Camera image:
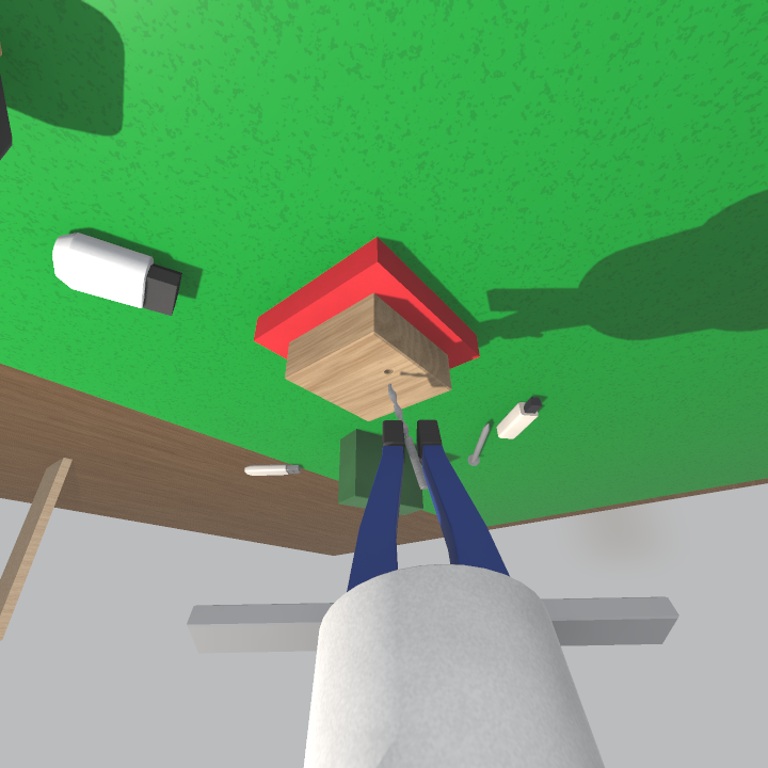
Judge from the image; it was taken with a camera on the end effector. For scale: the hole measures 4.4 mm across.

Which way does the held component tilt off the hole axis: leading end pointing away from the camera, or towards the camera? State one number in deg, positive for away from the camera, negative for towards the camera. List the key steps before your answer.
If it were straight, the held component would be seen about 59° from end-on
It's seen about 58° from end-on
Its tail end leans 59 - 58 = 1° towards the camera, so its leading end points away from the camera
=> 1

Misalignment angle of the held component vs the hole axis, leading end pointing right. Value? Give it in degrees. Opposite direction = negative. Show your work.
Leading end at [389, 385]
50 mm back along its center line: [422, 481]
If it were straight, that would be at [392, 487]
The difference has a component of 30.4 px right
At about 2.4 px/mm, that's 30.4 / 2.4 = 12.7 mm
Its tail end leans asin(12.7 / 50) = 15° that way, so its leading end points left
=> -15

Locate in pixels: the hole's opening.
[389, 372]

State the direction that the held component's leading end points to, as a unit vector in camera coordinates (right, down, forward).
[-0.27, -0.80, 0.54]

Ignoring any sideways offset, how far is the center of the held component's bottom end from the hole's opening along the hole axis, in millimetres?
8.3 mm

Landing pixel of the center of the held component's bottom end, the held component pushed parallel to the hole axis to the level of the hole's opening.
[389, 371]
